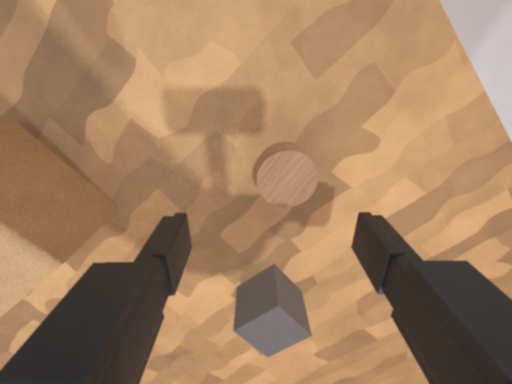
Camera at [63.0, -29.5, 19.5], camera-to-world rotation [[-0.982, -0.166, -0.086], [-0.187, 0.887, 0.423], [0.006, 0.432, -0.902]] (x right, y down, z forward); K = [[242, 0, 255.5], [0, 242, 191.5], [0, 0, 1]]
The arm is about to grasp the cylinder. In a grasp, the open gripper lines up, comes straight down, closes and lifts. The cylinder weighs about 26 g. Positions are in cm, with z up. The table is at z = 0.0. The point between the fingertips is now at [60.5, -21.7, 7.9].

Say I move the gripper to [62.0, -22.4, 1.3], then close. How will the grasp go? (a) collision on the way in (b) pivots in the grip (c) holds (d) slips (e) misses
a

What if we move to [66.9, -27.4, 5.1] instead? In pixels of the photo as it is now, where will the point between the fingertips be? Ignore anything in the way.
[177, 101]

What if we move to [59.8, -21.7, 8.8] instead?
[285, 242]
